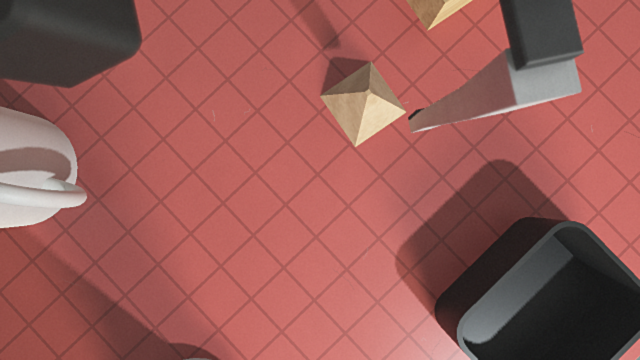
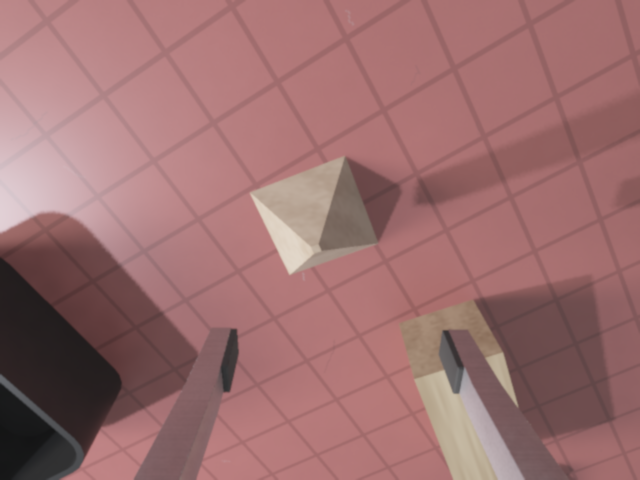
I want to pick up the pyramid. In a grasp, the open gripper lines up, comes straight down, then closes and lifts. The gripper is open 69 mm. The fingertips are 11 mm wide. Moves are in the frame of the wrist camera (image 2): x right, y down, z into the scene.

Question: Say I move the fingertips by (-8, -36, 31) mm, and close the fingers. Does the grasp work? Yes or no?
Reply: No

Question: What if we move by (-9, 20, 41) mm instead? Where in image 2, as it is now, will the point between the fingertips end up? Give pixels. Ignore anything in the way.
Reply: (314, 367)

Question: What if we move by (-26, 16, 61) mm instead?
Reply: (279, 347)
